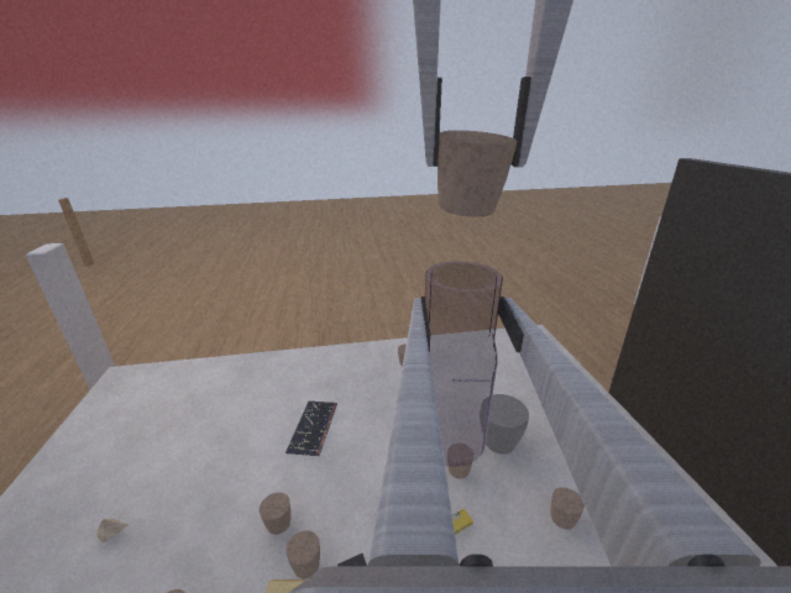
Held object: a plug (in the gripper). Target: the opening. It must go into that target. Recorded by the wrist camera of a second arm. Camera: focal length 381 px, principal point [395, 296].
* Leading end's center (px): [466, 207]
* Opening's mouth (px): [463, 275]
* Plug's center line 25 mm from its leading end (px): [476, 143]
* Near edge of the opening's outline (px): [462, 288]
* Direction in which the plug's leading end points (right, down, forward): [-0.07, 0.85, 0.53]
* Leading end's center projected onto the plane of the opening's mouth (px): [461, 267]
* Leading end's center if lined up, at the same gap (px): [469, 212]
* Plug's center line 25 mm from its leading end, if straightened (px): [471, 142]
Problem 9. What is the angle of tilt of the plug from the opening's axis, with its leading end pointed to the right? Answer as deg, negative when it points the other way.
-5
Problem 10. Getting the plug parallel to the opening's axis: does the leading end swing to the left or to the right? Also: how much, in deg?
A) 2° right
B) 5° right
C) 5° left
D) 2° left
B
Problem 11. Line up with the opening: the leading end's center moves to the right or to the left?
Right
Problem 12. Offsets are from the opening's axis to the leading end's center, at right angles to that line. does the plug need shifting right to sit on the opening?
yes
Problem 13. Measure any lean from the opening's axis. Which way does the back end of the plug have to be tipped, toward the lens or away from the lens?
Away from the lens
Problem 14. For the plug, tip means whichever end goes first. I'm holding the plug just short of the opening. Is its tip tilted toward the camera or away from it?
Away from the camera.
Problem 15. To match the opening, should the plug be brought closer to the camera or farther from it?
Closer
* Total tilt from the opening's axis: 6°
